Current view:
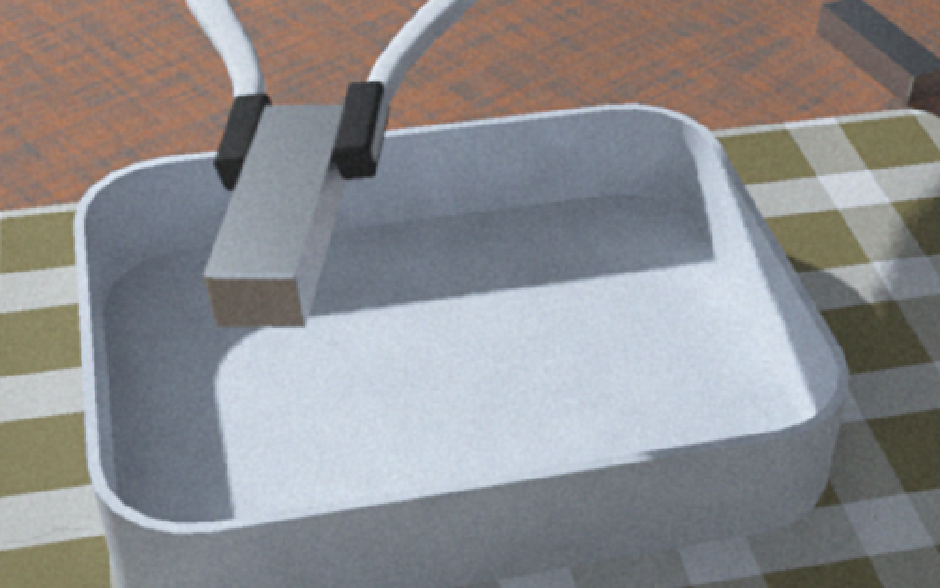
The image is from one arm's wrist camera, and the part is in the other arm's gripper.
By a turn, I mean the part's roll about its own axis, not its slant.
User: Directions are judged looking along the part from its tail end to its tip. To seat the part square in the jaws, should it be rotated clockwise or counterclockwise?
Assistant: clockwise

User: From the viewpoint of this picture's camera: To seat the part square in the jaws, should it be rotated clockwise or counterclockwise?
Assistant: counterclockwise

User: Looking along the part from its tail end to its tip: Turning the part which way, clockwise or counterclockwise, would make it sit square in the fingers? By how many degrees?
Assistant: clockwise, 7°

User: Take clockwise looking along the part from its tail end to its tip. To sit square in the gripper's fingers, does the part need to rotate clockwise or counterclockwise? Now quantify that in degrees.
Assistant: clockwise, 7°
